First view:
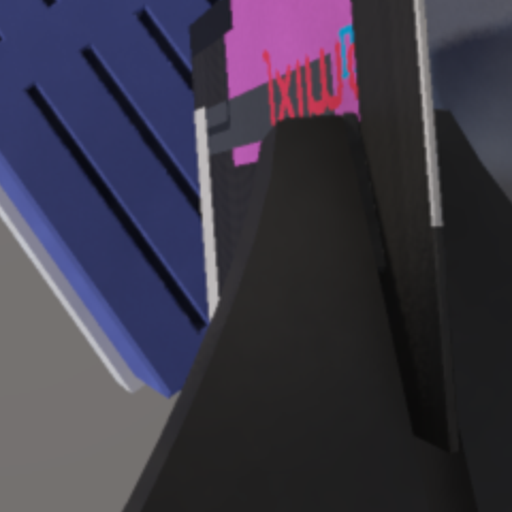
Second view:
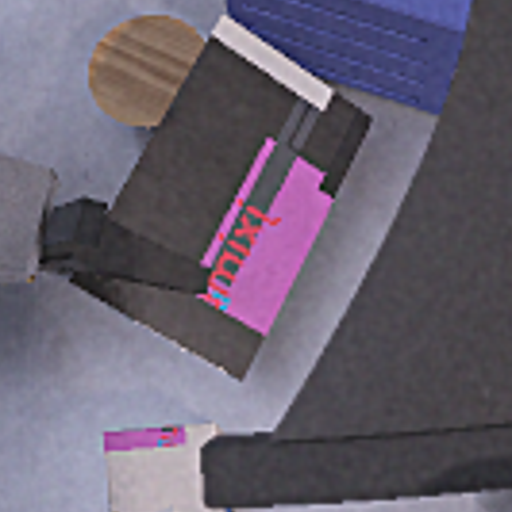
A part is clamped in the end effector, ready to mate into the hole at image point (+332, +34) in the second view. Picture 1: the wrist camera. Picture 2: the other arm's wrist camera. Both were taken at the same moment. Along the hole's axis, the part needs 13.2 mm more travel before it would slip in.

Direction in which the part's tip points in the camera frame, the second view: [0.42, -0.79, 0.45]
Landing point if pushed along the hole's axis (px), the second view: (316, 29)
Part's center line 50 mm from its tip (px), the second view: (219, 217)
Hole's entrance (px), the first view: (171, 167)
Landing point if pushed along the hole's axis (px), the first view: (187, 187)
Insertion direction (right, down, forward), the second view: [0.35, -0.82, 0.45]
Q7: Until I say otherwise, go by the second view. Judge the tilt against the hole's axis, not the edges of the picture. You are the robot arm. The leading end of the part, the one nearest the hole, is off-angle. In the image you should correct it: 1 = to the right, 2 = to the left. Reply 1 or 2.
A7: 2
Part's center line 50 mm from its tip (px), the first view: (296, 165)
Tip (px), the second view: (299, 67)
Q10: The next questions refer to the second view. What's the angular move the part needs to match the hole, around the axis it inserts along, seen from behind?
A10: 31 degrees counterclockwise
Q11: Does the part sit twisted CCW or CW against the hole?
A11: It sits twisted 31° CW.
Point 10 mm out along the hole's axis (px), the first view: (181, 160)
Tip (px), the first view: (202, 180)
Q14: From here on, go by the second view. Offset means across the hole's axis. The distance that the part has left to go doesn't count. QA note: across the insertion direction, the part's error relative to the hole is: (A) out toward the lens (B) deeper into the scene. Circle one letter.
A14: B
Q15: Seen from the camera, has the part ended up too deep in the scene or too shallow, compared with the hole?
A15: Too deep
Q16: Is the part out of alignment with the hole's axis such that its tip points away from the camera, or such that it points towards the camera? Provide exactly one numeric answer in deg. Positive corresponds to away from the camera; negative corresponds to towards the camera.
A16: 0
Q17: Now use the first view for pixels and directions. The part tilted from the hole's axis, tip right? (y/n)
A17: No
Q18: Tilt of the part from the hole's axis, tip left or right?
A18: Left
